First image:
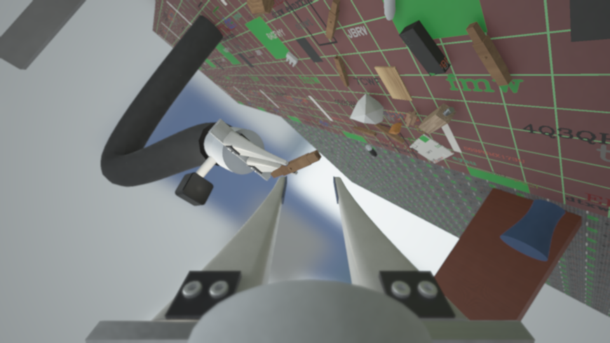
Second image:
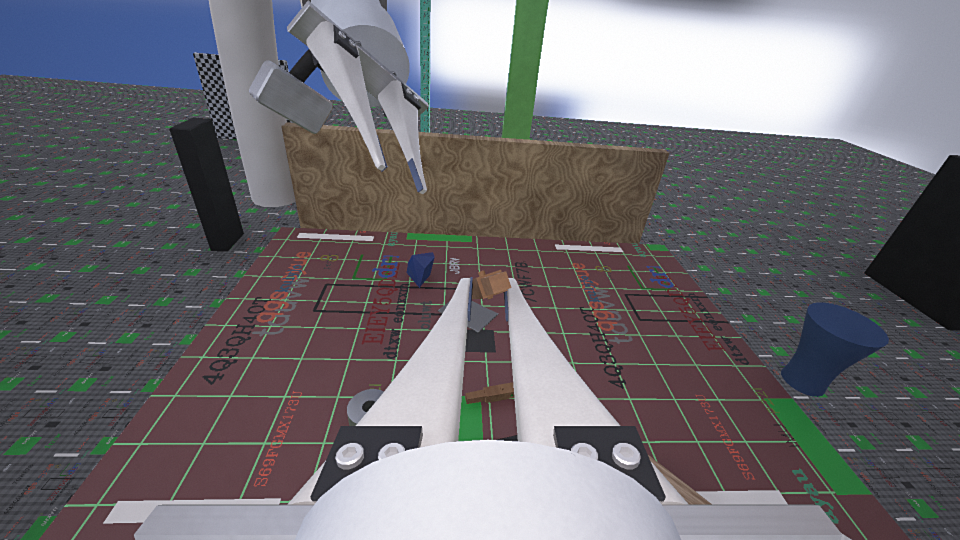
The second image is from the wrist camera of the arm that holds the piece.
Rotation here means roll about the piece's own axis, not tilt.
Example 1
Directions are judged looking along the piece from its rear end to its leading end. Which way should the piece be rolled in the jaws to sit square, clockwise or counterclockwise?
clockwise
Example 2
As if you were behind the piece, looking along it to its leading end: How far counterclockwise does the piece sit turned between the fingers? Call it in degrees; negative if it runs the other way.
19
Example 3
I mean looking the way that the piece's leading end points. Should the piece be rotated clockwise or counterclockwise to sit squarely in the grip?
clockwise
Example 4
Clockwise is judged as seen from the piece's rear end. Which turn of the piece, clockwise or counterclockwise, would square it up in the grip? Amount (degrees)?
clockwise, 19°
